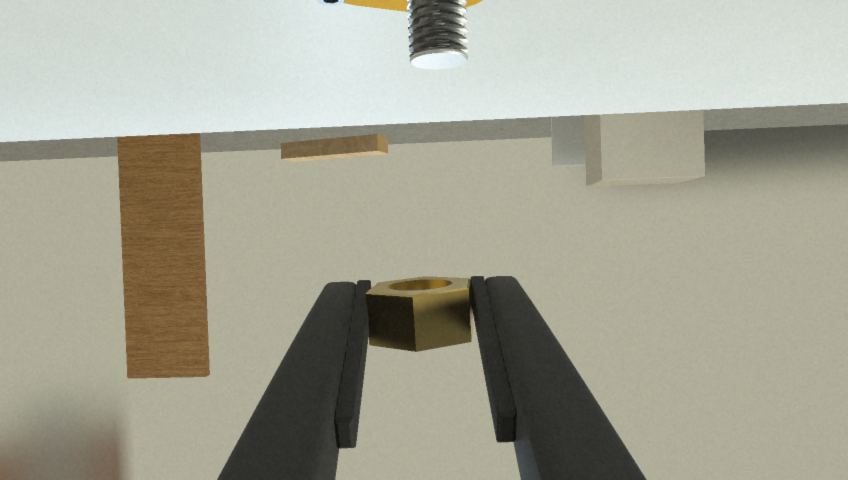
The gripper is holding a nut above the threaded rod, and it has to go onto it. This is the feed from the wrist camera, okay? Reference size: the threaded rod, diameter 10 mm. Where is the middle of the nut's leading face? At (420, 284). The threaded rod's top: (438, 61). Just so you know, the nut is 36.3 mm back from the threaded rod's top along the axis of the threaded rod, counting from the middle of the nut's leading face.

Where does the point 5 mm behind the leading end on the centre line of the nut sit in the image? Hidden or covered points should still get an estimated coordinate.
(421, 315)
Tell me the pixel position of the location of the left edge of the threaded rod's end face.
(409, 62)
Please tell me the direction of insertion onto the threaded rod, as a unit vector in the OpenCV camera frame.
[-0.03, -1.00, -0.02]
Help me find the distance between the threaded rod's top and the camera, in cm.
10.4 cm
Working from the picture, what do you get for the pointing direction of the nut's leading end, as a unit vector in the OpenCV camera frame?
[-0.06, -0.99, -0.10]
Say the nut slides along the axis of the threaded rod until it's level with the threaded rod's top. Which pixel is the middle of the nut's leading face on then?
(412, 58)
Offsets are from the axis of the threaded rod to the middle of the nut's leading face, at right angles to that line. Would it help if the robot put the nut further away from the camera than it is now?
Yes
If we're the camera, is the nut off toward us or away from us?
toward us
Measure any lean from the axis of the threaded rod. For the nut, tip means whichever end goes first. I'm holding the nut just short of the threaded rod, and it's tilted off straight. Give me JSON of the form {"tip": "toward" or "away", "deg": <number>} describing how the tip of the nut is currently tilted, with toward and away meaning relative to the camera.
{"tip": "toward", "deg": 5}
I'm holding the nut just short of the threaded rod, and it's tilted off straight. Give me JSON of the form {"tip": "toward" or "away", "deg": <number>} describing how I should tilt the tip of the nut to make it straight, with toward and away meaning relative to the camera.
{"tip": "away", "deg": 5}
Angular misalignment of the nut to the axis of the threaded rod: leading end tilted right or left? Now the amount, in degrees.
Left, 2°
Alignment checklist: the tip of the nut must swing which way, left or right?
right
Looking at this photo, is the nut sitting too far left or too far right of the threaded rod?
It's sitting too far left.
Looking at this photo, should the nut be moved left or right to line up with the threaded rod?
It should be moved right.
